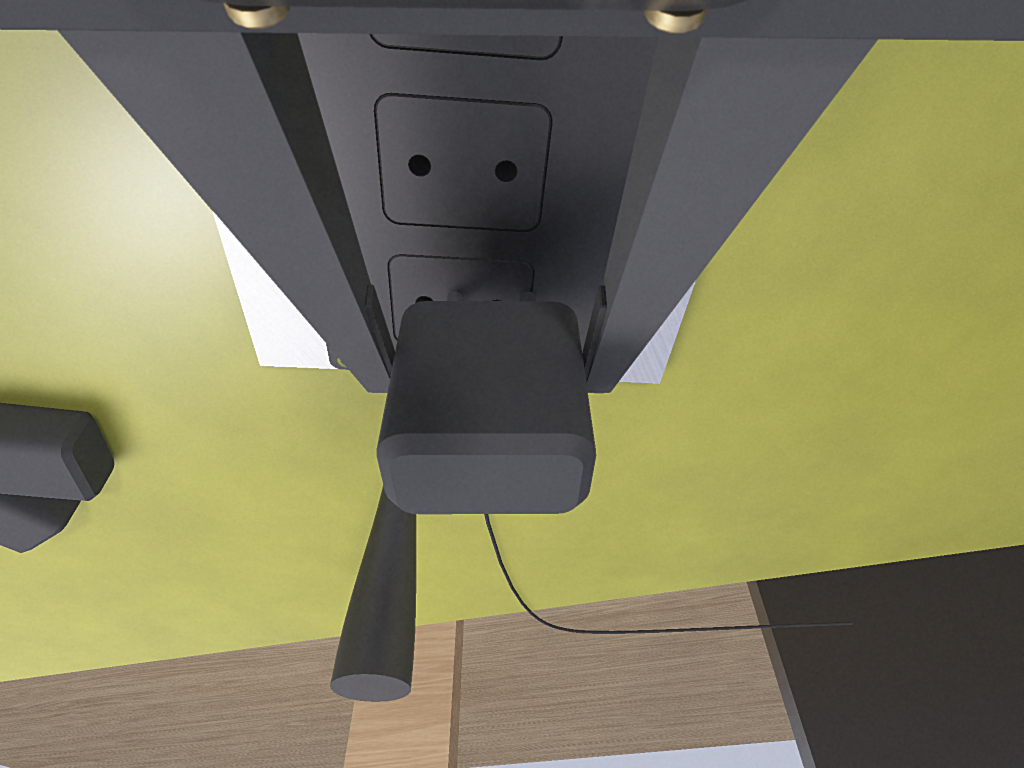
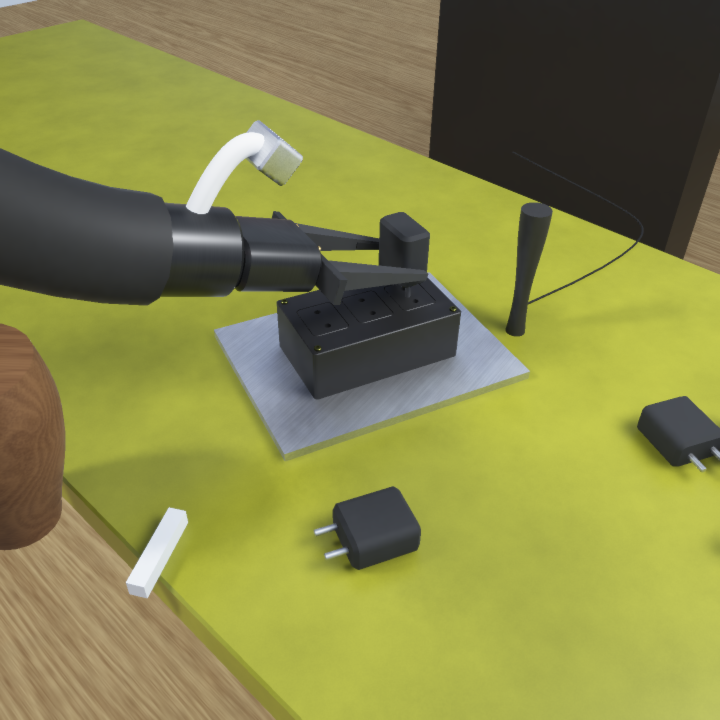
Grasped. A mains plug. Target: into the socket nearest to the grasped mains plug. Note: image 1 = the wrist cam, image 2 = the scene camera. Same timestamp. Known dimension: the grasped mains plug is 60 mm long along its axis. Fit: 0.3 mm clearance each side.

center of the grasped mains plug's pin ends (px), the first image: [491, 297]
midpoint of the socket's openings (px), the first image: [460, 305]
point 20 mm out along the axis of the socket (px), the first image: [456, 356]
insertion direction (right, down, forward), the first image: [-0.01, -0.71, 0.71]
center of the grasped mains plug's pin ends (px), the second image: [401, 290]
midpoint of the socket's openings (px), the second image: [409, 294]
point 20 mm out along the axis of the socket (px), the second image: [410, 273]
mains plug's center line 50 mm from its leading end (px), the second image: [404, 235]
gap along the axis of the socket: 0.2 mm
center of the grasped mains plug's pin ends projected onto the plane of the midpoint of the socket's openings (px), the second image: [401, 290]
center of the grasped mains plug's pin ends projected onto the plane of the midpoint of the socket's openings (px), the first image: [491, 296]
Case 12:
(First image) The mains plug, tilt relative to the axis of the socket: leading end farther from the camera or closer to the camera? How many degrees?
0°
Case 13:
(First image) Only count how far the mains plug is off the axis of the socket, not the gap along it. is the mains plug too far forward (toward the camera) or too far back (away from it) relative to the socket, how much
too far forward, 3.4 mm
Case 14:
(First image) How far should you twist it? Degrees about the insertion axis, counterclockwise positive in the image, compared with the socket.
-3
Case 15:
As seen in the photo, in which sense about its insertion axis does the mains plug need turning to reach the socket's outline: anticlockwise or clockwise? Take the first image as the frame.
clockwise
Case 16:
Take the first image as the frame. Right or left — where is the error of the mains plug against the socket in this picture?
Right
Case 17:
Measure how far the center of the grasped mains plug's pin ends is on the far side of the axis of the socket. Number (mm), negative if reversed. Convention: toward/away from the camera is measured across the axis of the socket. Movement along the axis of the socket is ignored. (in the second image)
5.1
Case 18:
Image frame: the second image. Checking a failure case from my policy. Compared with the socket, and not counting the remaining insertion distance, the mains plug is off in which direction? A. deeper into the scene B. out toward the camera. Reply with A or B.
A
